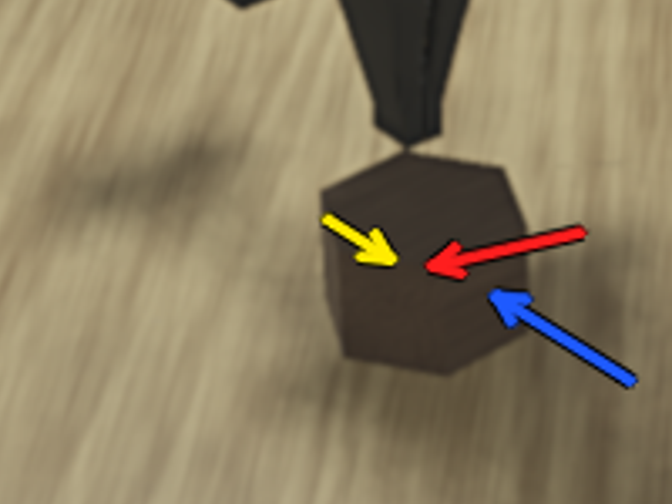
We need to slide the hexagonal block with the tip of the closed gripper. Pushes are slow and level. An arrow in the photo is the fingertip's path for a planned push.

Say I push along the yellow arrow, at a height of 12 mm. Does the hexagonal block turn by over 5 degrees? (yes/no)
no
